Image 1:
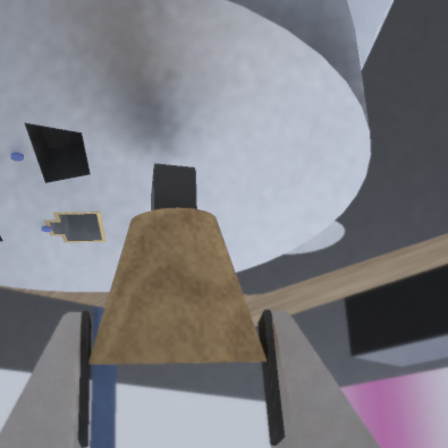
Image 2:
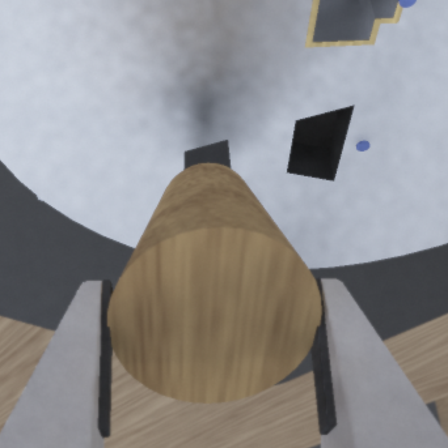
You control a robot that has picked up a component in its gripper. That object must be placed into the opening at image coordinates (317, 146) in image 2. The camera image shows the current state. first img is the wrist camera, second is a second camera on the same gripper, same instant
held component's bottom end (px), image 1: [172, 178]
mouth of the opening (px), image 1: [61, 155]
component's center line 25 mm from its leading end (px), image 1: [175, 346]
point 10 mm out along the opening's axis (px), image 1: [57, 214]
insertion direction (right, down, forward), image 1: [0.00, -0.94, 0.33]
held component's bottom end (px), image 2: [204, 178]
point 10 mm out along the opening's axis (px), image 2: [326, 201]
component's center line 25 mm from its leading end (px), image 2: [212, 312]
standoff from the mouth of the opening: 4.6 mm
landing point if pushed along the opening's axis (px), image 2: [202, 154]
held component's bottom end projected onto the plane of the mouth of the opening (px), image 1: [171, 151]
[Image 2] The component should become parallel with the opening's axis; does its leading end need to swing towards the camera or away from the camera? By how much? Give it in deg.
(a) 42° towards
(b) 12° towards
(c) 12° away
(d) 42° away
b
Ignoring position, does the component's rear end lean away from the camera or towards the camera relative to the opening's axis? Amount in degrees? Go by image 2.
towards, 12°
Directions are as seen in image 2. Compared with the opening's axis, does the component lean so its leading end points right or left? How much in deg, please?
left, 1°
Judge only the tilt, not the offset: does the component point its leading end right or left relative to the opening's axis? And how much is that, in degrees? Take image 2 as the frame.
left, 1°
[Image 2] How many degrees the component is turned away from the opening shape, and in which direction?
2° clockwise
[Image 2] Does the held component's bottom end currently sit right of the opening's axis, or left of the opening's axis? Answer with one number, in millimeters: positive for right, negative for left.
-16.8
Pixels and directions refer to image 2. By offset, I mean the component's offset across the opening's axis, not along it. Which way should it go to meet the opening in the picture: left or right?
Right
